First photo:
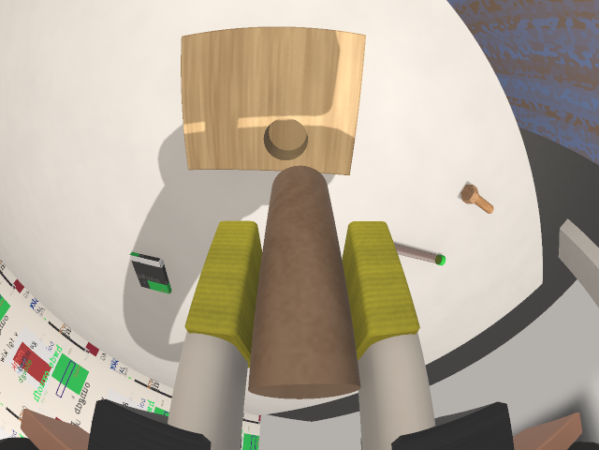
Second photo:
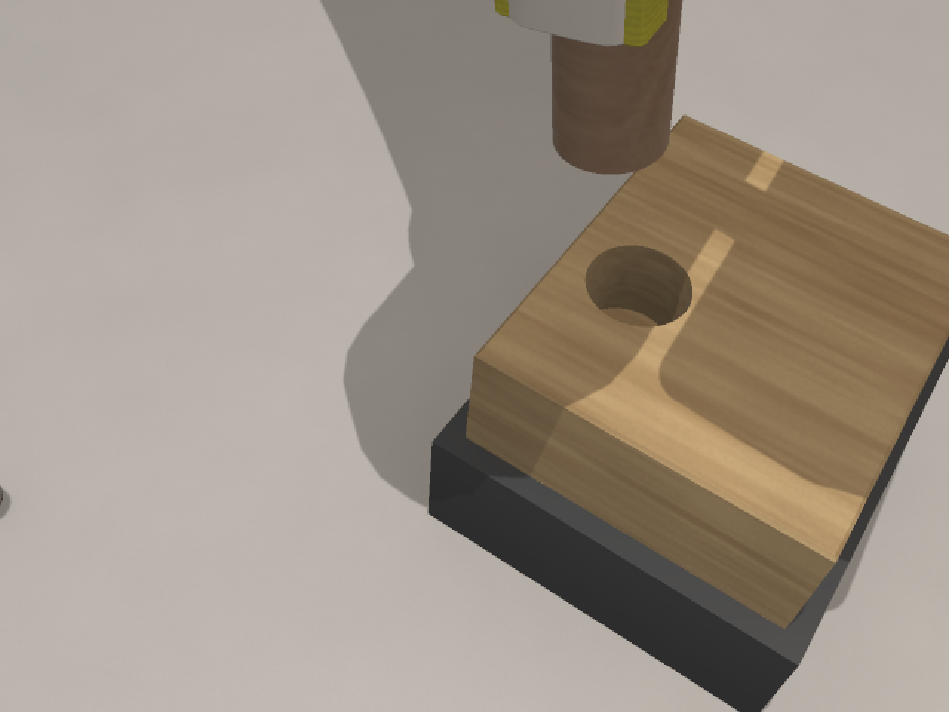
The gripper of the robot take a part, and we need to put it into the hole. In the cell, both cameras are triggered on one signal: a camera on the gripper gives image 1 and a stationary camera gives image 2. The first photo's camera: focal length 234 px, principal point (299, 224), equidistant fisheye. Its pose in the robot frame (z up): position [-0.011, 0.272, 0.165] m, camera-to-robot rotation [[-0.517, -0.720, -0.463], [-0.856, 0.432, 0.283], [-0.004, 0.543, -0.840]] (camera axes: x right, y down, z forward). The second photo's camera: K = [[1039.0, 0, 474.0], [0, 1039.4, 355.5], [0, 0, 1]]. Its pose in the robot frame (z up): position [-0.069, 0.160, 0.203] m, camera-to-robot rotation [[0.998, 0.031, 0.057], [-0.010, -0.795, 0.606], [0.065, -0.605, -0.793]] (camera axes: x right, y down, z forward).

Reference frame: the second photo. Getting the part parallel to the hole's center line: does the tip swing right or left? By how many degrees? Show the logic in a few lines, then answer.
Tip at (610, 136)
10 mm back along its center line: (612, 84)
If it were straight, that would be at (621, 86)
The difference has a component of 9.1 px left
At about 6.51 px/mm, that's 9.1 / 6.51 = 1.4 mm
Its tail end leans asin(1.4 / 10) = 8° that way, so its tip points right
Answer: 8° left
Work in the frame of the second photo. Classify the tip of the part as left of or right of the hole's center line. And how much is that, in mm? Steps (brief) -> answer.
Tip at (610, 136), hole at (638, 285)
Gap along the axis ≈ 36.4 mm
Pushed straight in, it lands at (578, 285)
Its miss has a component of 58.9 px left
Scale that way ≈ 5.3 px/mm
Offset = 58.9 / 5.3 = 11.1 mm
Answer: 11.1 mm left
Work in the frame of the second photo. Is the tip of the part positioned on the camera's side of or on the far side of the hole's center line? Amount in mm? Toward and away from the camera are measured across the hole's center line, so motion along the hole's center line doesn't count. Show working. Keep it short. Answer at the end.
The second photo: tip at (610, 136), hole at (638, 285)
The first photo: tip at (299, 190), hole at (285, 139)
Let g be the gap along the axis, d the offset away from the second photo's camera, and s the offset to the right in the second photo
s ≈ -11.1 mm
In the second photo it looks 21.7 mm out along the axis: 0.68 g + 0.73 d + 0.03 s = 21.7
In the first photo it looks 9.1 mm across the axis (right is positive): -0.85 d - 0.53 s = 9.1
Solving: g = 36.5 mm, d = -3.8 mm
Answer: 3.8 mm to the camera's side
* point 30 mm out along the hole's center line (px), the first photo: (280, 157)
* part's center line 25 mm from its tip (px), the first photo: (301, 244)
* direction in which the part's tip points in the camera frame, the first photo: [-0.01, -0.66, 0.76]
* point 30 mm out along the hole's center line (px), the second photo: (673, 166)
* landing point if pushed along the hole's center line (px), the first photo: (300, 159)
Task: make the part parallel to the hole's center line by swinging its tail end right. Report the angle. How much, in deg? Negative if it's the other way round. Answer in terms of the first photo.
-1
